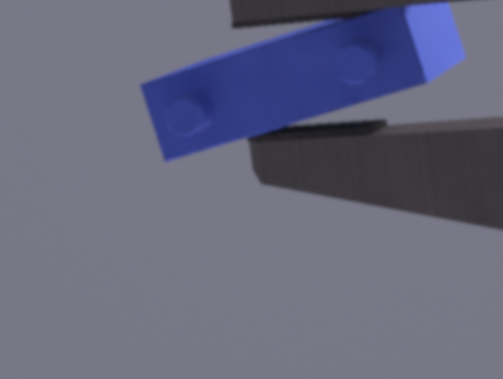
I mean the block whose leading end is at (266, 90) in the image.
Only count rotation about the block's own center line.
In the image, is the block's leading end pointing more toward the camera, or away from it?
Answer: toward

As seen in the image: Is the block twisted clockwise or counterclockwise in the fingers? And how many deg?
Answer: 11° counterclockwise
